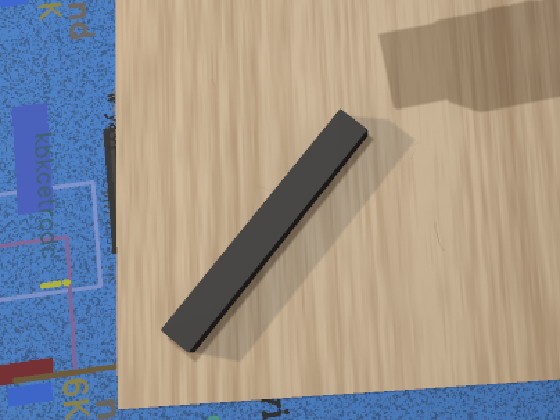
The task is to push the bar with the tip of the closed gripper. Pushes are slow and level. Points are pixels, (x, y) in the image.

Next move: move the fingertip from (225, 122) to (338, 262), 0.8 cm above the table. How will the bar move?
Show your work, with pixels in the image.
In the image, it goes mostly down.
The center of mass is at (268, 229).
The push's line passes right of the center of mass.
Pushing down, right of the center of mass, turns it clockwise.
Answer: It slides, and turns clockwise by about 45° (seen from above).
